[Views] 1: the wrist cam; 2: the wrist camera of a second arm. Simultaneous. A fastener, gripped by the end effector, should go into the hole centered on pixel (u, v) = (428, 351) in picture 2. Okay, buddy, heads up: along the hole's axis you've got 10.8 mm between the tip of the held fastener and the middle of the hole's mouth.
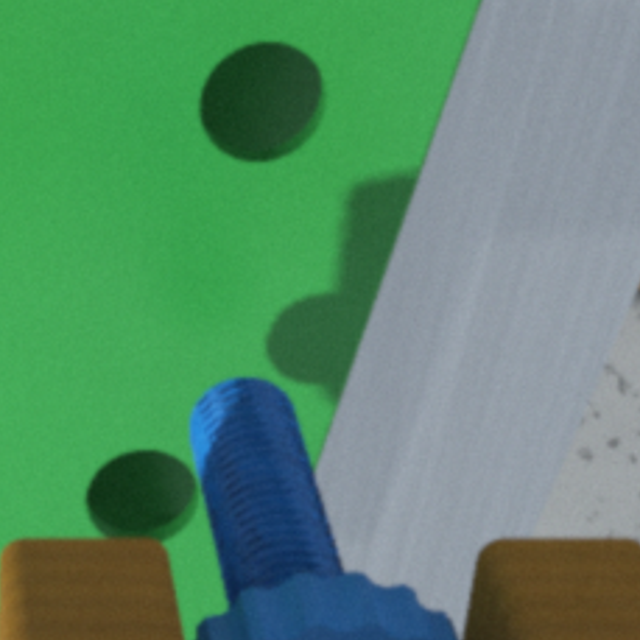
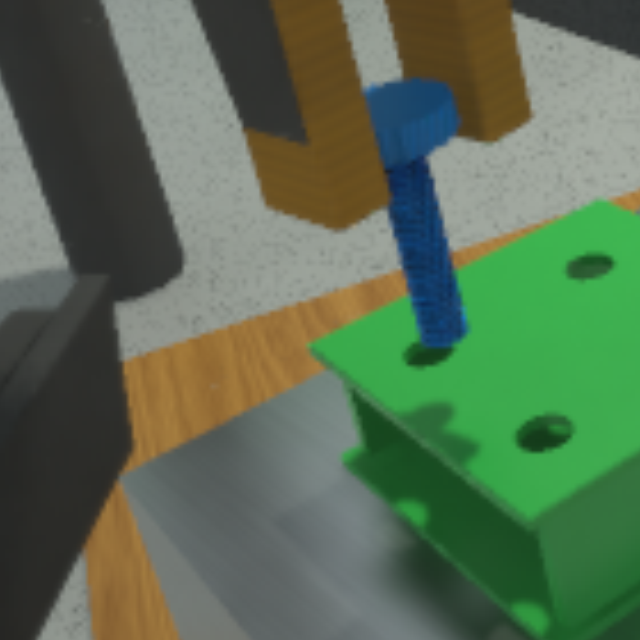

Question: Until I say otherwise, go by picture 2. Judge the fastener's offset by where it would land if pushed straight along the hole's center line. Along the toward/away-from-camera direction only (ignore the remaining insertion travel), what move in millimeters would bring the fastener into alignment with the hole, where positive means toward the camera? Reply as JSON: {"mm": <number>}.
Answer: {"mm": -14.1}
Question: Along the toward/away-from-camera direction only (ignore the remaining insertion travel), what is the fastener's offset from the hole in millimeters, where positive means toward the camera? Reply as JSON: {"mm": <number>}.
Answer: {"mm": 14.1}
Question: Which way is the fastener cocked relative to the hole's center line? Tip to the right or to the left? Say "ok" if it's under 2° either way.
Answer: ok
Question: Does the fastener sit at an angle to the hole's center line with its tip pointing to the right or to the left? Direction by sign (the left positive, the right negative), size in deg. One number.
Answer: 0
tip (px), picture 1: (241, 420)
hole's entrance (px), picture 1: (142, 498)
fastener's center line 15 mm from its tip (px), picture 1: (270, 529)
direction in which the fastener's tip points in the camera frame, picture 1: [0.00, -0.57, 0.82]
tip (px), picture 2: (444, 334)
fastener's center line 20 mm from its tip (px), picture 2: (417, 224)
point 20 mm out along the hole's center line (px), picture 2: (402, 249)
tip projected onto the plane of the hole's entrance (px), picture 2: (458, 390)
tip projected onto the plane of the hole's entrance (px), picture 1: (223, 352)
